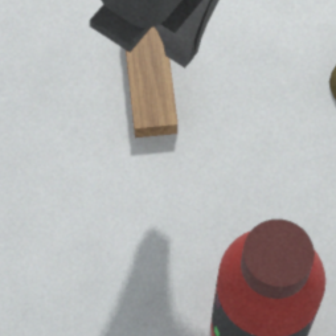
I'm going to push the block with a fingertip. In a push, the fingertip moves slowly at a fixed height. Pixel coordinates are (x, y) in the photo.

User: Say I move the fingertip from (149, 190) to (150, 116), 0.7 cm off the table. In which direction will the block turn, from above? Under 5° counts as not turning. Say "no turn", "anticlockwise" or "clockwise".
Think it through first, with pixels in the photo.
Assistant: In the photo, it goes mostly up.
The center of mass is at (150, 79).
The push's line passes through the center of mass.
Pushing up, through the center of mass, slides it with almost no turn.
Answer: no turn
